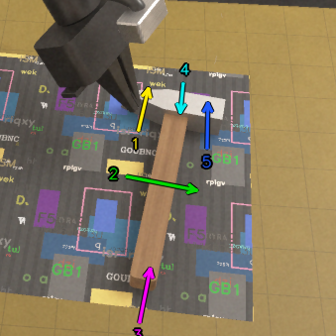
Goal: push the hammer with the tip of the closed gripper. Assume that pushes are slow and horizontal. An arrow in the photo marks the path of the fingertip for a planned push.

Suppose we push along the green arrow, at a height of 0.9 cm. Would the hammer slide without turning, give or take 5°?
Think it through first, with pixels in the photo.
The push goes from [126, 176] to [196, 190].
In the photo, it goes mostly right.
The center of mass is at [179, 118].
The push's line passes below the center of mass.
Pushing right, below the center of mass, turns it counterclockwise.
Answer: No
